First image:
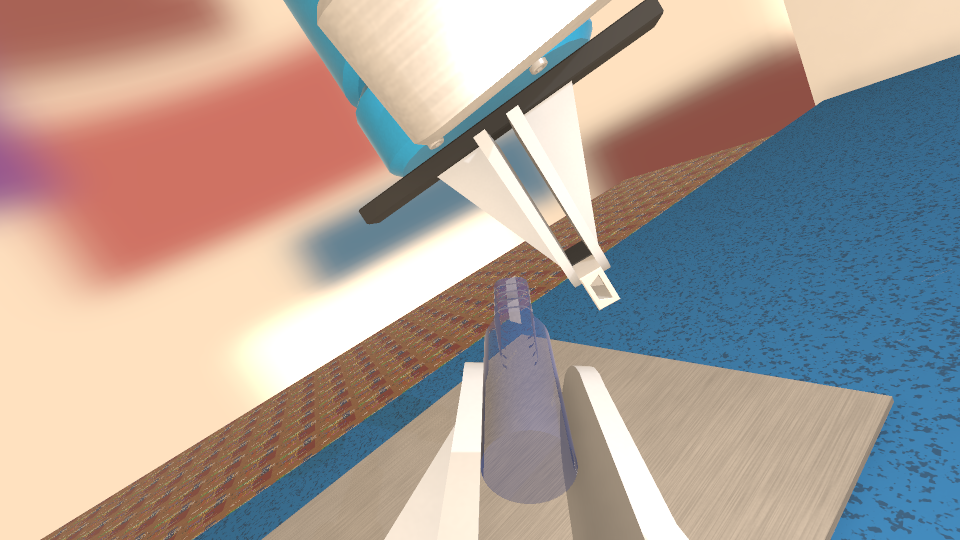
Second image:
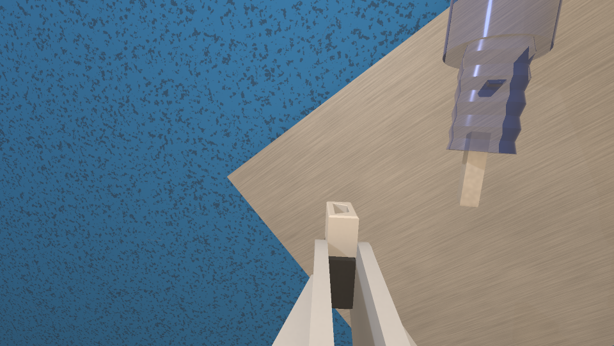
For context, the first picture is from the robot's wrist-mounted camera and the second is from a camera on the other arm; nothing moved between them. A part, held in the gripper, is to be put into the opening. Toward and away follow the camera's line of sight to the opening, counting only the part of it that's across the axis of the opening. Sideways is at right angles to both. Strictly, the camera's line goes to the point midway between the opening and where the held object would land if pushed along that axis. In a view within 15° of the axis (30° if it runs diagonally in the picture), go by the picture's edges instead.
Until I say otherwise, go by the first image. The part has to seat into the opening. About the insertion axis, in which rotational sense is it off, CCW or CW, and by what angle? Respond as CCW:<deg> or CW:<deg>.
CW:25

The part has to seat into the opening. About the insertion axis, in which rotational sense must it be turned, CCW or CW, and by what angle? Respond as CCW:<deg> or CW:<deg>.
CCW:25

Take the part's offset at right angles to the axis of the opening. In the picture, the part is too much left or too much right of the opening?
Too much left

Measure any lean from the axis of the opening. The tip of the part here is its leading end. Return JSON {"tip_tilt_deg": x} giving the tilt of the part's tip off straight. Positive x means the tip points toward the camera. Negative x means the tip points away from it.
{"tip_tilt_deg": 2}

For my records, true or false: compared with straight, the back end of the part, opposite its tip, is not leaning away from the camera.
False

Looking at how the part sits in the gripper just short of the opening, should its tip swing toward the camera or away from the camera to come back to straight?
Its tip should swing 2° away from the camera.

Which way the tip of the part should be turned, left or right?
It should be turned to the left.

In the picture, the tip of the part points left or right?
right

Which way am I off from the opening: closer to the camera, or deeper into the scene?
Closer to the camera.

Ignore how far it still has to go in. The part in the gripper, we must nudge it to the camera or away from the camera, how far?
Away from the camera, 14.4 mm.
